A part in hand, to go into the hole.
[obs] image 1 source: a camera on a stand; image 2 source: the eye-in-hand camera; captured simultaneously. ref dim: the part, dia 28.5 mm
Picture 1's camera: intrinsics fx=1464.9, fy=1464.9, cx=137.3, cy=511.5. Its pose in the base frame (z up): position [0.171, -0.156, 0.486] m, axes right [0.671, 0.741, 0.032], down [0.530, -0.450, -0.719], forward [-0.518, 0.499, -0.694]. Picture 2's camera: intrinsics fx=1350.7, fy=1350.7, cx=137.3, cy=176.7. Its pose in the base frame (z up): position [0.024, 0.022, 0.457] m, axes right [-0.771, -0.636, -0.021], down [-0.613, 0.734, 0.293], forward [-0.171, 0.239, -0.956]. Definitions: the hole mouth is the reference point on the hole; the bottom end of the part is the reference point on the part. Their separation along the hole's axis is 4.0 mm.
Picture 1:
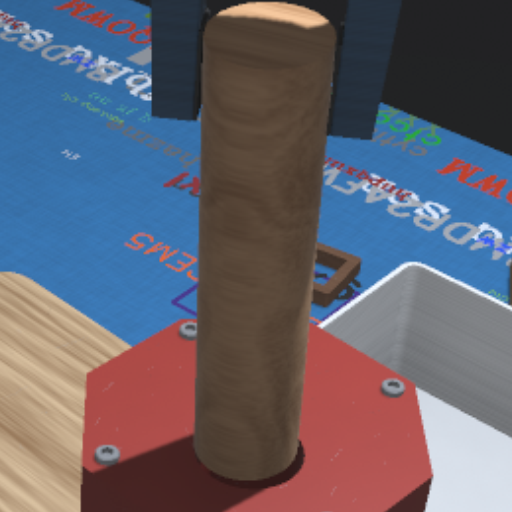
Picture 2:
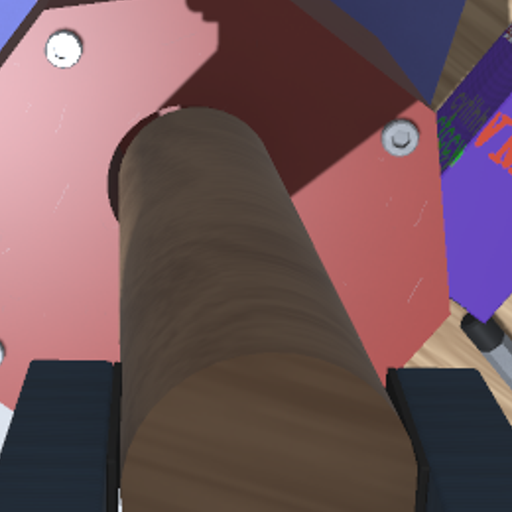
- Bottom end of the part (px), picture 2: (196, 183)

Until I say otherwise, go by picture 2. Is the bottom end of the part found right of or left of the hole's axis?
Right

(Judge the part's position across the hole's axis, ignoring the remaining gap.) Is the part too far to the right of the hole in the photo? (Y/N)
Y
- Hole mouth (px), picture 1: (249, 451)
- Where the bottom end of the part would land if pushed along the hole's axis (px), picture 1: (244, 454)
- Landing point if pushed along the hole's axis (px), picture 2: (196, 177)
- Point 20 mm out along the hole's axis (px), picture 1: (255, 395)
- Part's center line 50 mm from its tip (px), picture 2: (215, 265)
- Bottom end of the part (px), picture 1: (245, 443)
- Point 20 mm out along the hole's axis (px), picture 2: (191, 219)

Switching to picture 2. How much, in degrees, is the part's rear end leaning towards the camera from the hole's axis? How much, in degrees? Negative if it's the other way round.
+3

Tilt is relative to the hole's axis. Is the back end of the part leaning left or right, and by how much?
Right, 2°

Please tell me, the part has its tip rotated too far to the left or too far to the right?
Too far to the left.

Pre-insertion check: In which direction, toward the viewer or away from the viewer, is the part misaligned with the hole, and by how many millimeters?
Toward the viewer, 1.4 mm

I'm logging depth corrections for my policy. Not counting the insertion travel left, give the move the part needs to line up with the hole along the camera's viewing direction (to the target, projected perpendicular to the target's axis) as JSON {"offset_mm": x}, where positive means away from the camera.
{"offset_mm": 1.4}
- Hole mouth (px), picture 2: (189, 184)

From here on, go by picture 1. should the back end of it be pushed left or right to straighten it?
right

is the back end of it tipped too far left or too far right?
left

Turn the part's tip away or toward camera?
toward

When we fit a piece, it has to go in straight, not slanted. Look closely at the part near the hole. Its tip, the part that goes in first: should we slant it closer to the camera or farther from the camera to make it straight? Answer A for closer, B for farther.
A
